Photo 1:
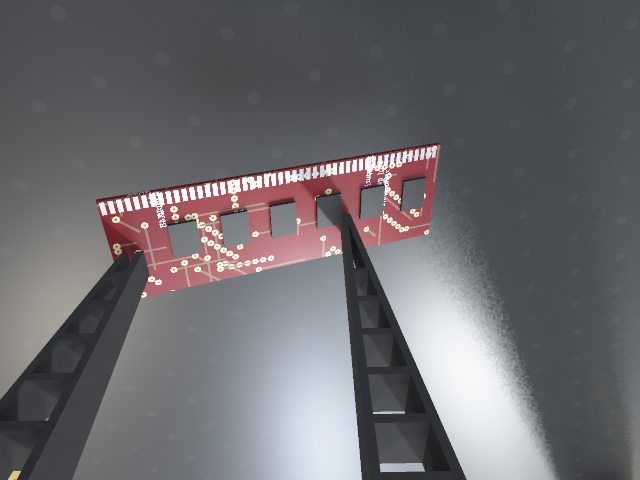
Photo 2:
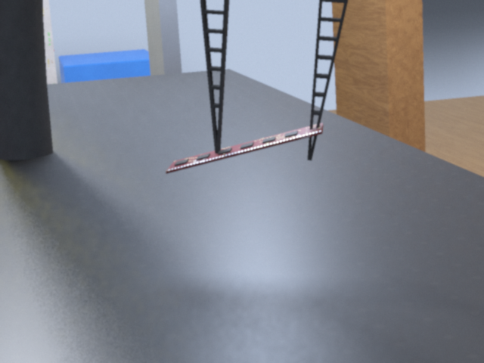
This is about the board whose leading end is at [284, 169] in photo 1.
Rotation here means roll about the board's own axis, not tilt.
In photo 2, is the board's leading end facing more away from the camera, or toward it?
toward
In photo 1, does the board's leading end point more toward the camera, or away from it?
toward
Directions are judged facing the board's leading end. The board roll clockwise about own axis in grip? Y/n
no
